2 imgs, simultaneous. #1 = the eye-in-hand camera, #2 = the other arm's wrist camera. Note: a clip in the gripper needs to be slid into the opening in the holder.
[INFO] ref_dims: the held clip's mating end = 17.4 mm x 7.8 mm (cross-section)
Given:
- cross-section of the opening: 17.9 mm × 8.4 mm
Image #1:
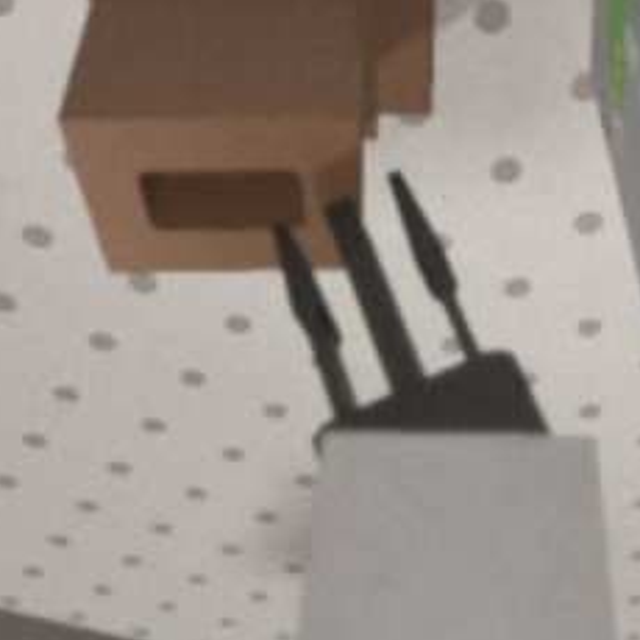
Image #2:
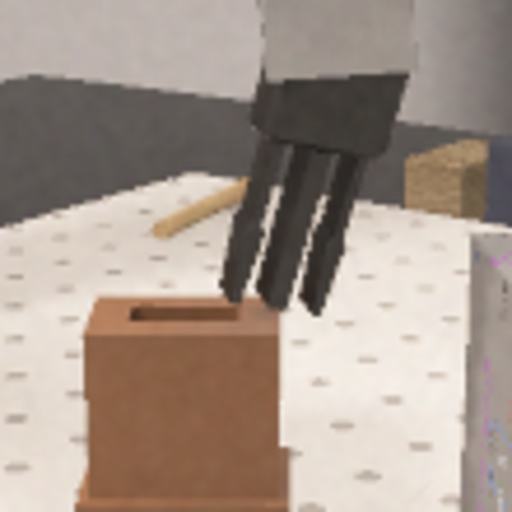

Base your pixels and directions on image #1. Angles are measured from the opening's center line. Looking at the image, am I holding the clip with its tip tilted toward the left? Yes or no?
Yes
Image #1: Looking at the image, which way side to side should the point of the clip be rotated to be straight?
Right
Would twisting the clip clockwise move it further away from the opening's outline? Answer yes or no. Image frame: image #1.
No
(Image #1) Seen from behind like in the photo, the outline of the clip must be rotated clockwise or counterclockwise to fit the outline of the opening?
clockwise
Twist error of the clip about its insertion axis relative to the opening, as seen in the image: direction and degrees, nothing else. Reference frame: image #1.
counterclockwise 18°
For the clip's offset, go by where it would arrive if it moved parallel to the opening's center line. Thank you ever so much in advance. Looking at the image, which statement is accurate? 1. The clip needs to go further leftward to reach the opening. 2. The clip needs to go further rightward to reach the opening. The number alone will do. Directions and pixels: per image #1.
1
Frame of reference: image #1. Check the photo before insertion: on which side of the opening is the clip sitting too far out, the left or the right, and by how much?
The right, 13.7 mm
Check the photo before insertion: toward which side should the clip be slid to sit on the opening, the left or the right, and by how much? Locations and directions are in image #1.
The left, 13.7 mm
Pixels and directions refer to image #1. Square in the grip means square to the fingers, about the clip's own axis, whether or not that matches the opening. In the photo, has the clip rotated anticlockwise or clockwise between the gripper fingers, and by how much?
It has rotated 16° anticlockwise between the fingers.
